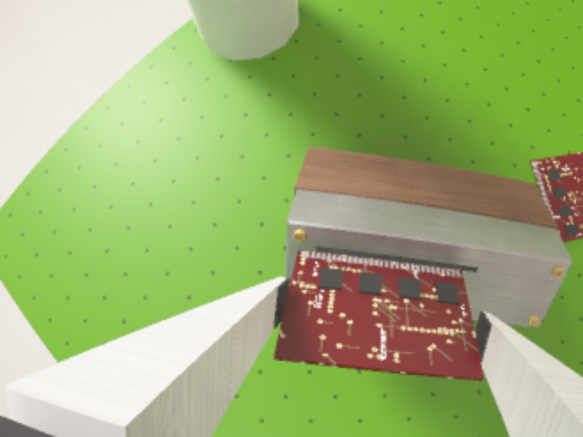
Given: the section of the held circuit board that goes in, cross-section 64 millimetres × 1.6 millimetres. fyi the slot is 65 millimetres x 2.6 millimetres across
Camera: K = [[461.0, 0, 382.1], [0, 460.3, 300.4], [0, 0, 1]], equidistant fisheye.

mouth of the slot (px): (398, 259)
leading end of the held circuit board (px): (381, 261)
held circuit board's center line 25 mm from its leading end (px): (381, 305)
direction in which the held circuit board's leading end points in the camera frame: [0.00, -0.66, 0.75]
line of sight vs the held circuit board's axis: 37 degrees
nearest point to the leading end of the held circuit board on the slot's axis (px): (399, 265)
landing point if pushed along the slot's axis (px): (381, 255)
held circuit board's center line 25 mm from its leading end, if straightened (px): (381, 305)
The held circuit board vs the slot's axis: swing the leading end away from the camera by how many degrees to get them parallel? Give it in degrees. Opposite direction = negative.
0
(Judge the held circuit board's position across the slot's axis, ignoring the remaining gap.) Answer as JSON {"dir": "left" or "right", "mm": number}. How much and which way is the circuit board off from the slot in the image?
{"dir": "left", "mm": 7}
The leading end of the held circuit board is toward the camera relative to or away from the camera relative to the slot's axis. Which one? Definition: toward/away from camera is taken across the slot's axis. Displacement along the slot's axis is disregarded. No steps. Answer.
toward
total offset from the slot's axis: 7 mm
